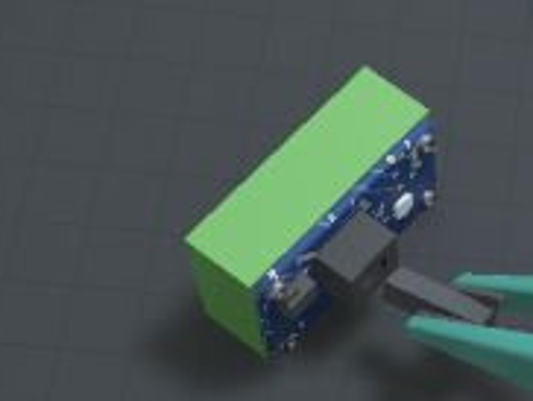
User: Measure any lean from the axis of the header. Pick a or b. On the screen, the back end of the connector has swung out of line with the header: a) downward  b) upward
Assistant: b
